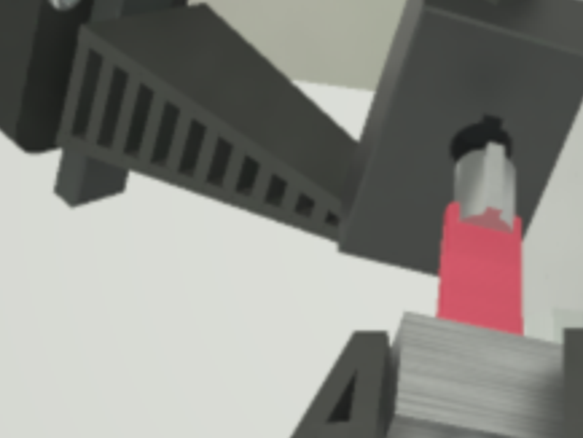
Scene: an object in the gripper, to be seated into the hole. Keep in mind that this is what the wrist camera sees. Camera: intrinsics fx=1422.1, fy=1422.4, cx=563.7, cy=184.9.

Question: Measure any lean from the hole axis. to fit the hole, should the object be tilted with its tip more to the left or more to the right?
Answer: left
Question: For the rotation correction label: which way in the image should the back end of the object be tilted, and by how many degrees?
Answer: Right, 4°
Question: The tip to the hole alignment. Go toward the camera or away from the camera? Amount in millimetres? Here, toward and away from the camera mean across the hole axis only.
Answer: Away, 3.8 mm
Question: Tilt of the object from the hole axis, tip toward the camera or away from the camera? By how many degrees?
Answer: Toward, 9 degrees
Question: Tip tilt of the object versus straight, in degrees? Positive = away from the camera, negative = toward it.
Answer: -9°
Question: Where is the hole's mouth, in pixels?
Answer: (482, 151)
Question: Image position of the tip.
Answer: (485, 170)
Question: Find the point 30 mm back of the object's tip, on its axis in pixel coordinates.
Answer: (477, 364)
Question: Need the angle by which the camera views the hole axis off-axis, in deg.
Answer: 32 degrees
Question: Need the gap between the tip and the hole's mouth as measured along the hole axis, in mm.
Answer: 10.6 mm
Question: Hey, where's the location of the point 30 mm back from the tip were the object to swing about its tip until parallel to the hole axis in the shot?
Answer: (495, 329)
